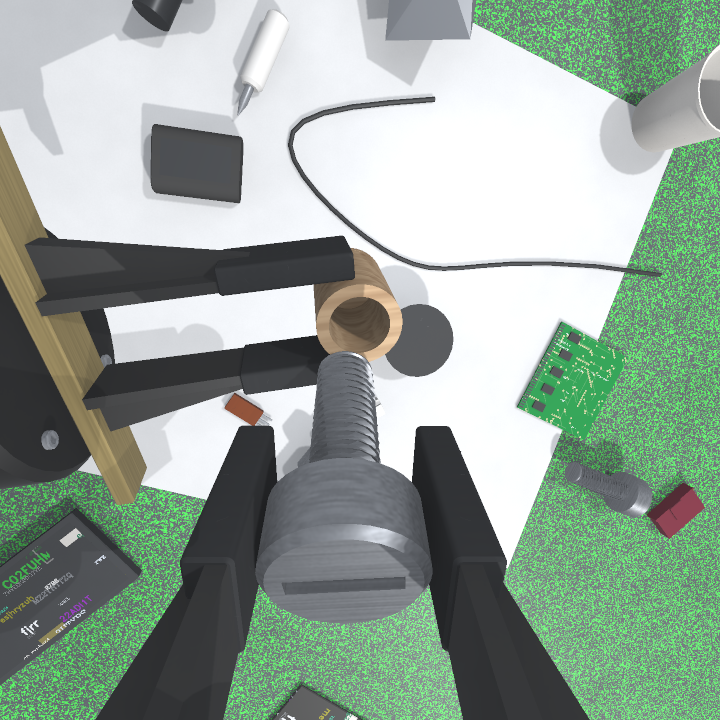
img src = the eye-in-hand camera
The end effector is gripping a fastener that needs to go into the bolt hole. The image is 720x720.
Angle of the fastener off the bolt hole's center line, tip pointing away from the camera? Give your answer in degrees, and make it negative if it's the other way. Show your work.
Tip at (345, 372)
50 mm back along its center line: (344, 531)
If it were straight, that would be at (369, 514)
The difference has a component of 13.5 px away from the camera
At about 3.64 px/mm, that's 13.5 / 3.64 = 3.7 mm
Its back end leans asin(3.7 / 50) = 4° that way, so its tip points towards the camera
=> -4
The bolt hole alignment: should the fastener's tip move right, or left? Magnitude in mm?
right, 6.6 mm
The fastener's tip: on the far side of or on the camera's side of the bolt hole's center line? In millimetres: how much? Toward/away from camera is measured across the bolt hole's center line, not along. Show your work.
Tip at (345, 372), bolt hole at (359, 325)
Gap along the axis ≈ 1.1 mm
Pushed straight in, it lands at (344, 370)
Its miss has a component of 40.6 px away from the camera
Scale that way ≈ 3.13 px/mm
Offset = 40.6 / 3.13 = 13.0 mm
=> far side, 13.0 mm
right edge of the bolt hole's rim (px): (389, 319)
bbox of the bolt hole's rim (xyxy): [328, 296, 389, 352]
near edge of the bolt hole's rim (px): (354, 297)
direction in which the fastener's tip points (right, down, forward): [-0.01, -0.57, 0.82]
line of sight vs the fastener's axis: 37°
